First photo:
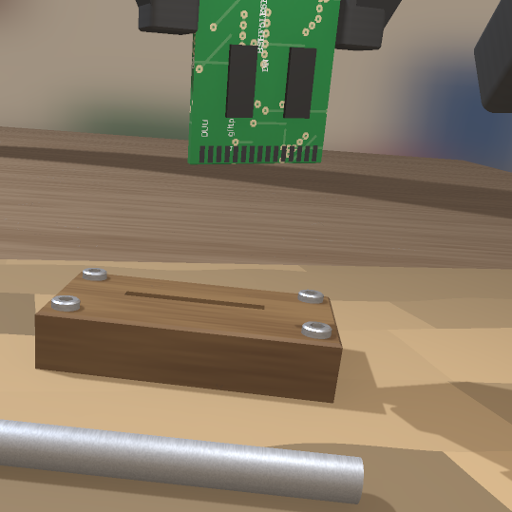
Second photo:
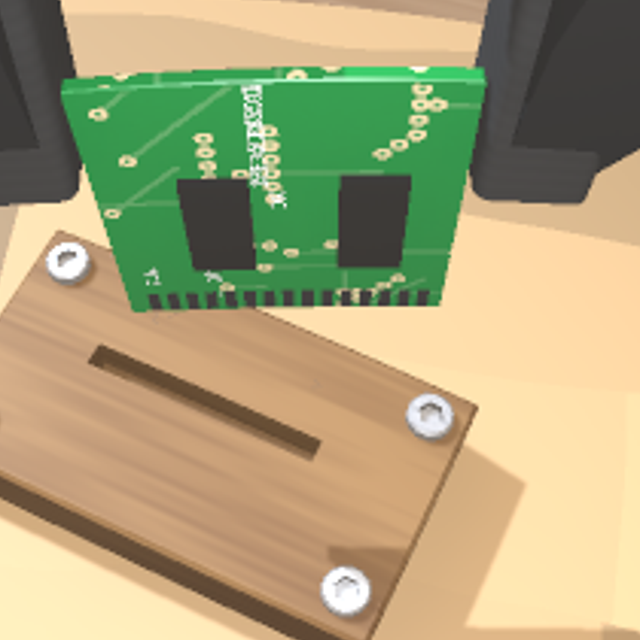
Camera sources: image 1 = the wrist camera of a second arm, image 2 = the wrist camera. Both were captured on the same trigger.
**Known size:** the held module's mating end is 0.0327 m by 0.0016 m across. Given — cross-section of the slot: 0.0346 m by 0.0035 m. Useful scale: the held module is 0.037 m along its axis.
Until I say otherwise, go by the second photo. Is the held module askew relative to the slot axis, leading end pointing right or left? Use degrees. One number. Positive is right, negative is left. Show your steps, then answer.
Leading end at (285, 301)
30 mm back along its center line: (275, 129)
If it were straight, that would be at (291, 120)
The difference has a component of 17.3 px left
At about 12.2 px/mm, that's 17.3 / 12.2 = 1.4 mm
Its top leans asin(1.4 / 30) = 3° that way, so its leading end points right
So: 3

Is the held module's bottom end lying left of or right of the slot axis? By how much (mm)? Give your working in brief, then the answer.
Leading end at (285, 301), slot at (202, 400)
Gap along the axis ≈ 33.6 mm
Pushed straight in, it lands at (281, 428)
Its miss has a component of 77.7 px right
Scale that way ≈ 7.37 px/mm
Offset = 77.7 / 7.37 = 10.5 mm
So: right, 10.5 mm

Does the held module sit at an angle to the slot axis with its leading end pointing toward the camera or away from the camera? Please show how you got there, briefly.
Leading end at (285, 301)
30 mm back along its center line: (275, 129)
If it were straight, that would be at (291, 120)
The difference has a component of 8.0 px toward the camera
At about 9.05 px/mm, that's 8.0 / 9.05 = 0.9 mm
Its top leans asin(0.9 / 30) = 2° that way, so its leading end points away from the camera
So: away

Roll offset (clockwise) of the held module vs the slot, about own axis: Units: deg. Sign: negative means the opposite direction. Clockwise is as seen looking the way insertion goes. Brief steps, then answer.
Across its leading end, its midline runs from (133, 306) to (439, 300)
Matched to the slot, that would run from (151, 249) to (427, 360)
So it's rolled about 26° counterclockwise
So: -26

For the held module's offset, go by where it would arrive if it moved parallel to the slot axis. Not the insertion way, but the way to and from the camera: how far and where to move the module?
4.7 mm farther from the camera
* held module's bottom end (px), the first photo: (256, 163)
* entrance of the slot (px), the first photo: (194, 300)
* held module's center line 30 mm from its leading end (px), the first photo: (268, 17)
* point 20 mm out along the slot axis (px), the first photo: (201, 219)
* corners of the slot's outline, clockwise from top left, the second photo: (99, 343), (322, 441), (311, 462), (87, 363)
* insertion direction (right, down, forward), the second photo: [-0.01, 0.28, 0.96]
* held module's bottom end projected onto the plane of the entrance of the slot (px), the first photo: (241, 303)

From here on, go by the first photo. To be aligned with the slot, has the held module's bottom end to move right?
no

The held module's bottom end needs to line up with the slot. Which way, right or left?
left

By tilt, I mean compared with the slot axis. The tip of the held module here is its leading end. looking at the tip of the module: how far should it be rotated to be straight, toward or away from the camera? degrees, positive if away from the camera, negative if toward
-3°

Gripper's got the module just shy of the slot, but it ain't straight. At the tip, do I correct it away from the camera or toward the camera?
Toward
